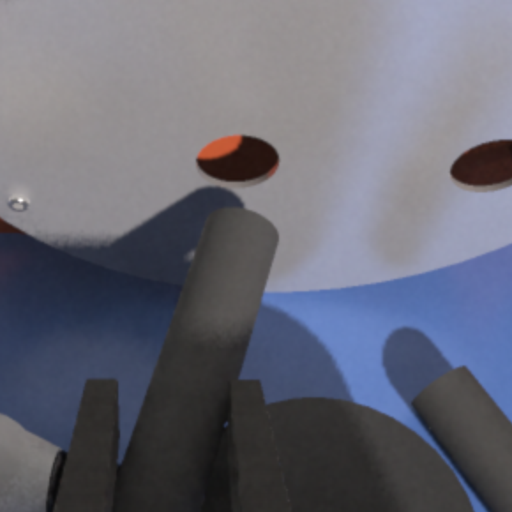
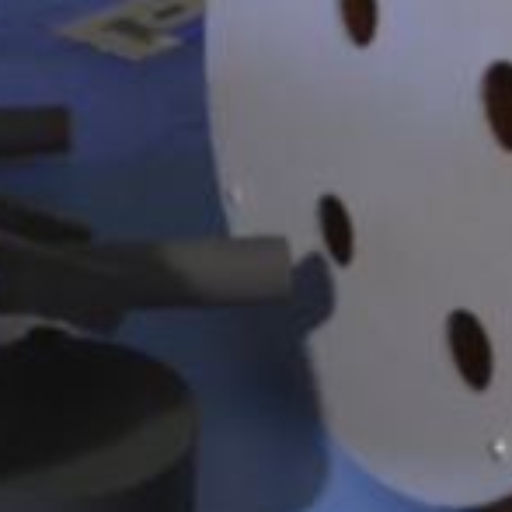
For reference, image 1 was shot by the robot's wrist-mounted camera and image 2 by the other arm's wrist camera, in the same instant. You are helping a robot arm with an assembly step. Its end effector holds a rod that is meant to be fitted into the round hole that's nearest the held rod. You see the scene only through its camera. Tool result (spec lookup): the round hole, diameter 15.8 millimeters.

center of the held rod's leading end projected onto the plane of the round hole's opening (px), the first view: [240, 182]
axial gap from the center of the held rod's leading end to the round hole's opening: 12 mm
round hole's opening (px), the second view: [334, 231]
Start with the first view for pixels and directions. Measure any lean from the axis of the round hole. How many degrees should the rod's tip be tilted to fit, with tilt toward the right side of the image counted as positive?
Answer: -16°
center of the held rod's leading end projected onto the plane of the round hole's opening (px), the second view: [334, 258]
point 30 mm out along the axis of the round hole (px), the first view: [241, 300]
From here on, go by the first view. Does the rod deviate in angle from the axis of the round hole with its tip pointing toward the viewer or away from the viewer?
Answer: away
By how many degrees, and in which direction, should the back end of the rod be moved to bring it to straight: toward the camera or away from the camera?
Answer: 3°, away from the camera
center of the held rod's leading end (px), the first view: [242, 231]
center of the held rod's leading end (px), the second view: [284, 269]
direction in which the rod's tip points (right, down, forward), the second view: [0.99, -0.04, 0.10]
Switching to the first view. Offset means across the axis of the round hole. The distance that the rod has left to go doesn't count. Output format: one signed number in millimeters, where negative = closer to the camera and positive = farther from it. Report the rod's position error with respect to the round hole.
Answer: 6
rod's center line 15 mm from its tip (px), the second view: [212, 272]
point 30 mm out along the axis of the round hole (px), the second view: [202, 259]
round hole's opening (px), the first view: [237, 162]
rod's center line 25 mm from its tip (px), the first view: [206, 343]
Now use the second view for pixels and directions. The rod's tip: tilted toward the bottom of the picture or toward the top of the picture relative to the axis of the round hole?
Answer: down
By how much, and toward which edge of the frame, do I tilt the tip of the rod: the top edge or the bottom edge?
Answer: 10° toward the top edge
